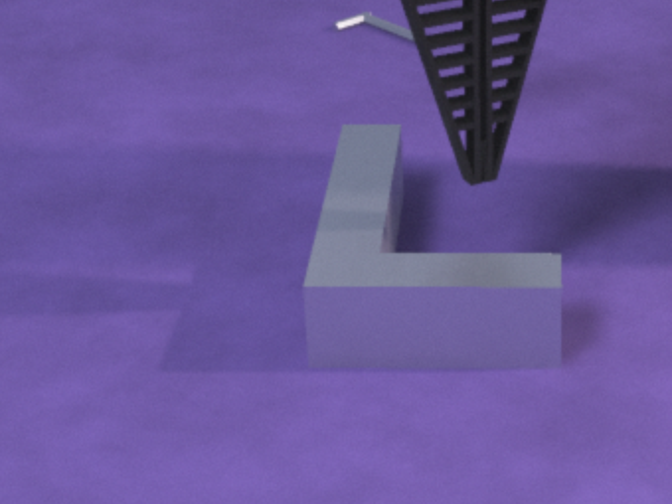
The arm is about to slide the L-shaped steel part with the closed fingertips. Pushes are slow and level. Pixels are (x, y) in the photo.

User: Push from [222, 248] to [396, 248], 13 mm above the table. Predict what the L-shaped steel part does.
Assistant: It slides, and turns clockwise by about 20° (seen from above).
